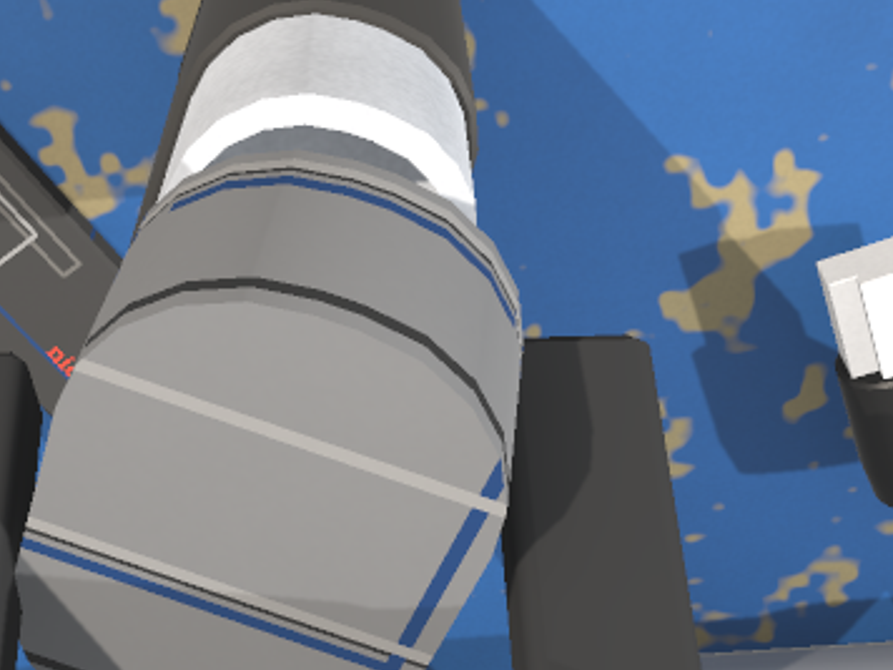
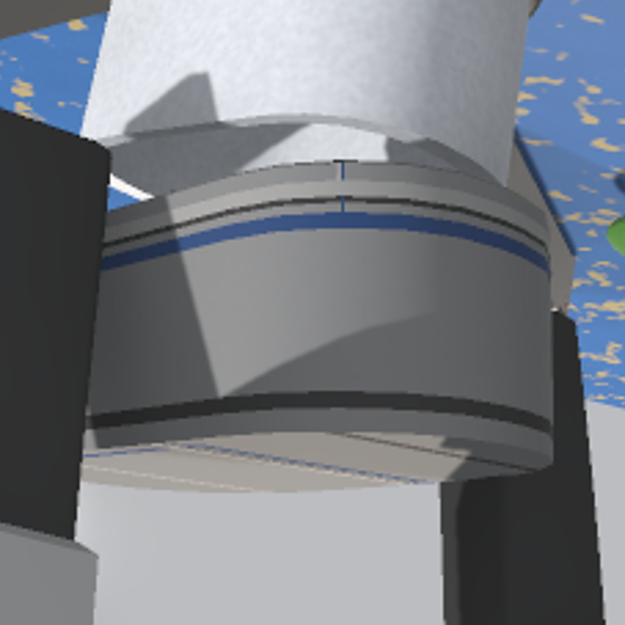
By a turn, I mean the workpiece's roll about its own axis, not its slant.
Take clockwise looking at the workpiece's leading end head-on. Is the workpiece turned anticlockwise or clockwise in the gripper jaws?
Anticlockwise

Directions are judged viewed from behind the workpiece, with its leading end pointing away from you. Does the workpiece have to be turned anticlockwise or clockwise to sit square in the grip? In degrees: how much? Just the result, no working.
Anticlockwise, 19°
